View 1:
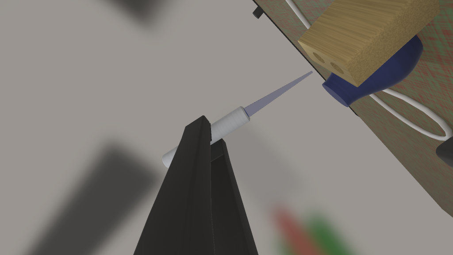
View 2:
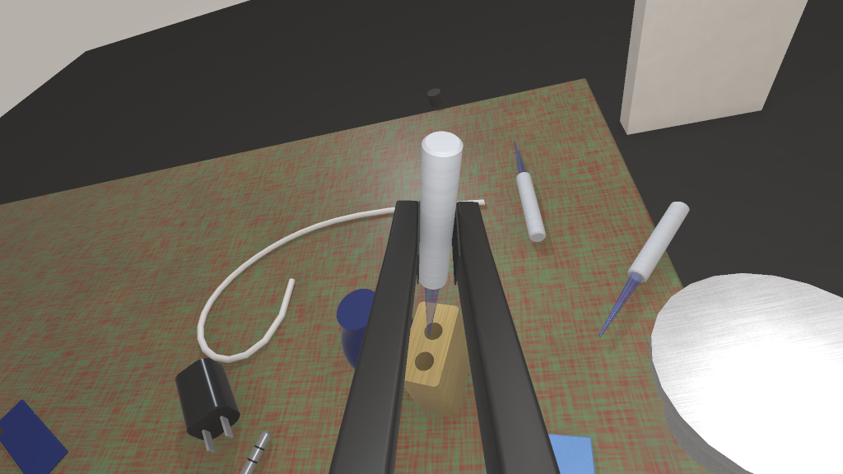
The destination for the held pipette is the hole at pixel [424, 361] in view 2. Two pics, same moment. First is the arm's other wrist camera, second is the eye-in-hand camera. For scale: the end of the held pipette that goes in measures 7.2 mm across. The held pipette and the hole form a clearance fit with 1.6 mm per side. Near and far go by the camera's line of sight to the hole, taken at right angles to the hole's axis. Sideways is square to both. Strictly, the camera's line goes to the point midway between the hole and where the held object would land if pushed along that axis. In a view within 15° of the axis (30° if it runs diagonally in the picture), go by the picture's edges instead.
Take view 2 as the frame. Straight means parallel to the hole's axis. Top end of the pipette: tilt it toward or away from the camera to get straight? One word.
away

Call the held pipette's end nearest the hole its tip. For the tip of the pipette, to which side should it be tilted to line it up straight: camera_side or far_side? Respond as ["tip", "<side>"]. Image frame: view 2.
["tip", "camera_side"]

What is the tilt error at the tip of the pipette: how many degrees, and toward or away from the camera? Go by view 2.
8° away from the camera

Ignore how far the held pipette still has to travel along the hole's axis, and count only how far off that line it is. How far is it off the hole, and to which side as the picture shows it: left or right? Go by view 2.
8.8 mm to the right

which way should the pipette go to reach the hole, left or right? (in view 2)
left

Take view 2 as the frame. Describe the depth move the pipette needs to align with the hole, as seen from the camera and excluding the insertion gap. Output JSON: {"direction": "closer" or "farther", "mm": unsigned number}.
{"direction": "closer", "mm": 6.3}

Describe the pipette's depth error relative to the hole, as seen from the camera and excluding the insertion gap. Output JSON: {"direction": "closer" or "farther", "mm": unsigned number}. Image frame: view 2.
{"direction": "farther", "mm": 6.3}

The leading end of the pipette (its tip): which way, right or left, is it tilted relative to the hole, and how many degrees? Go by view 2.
Left, 14°
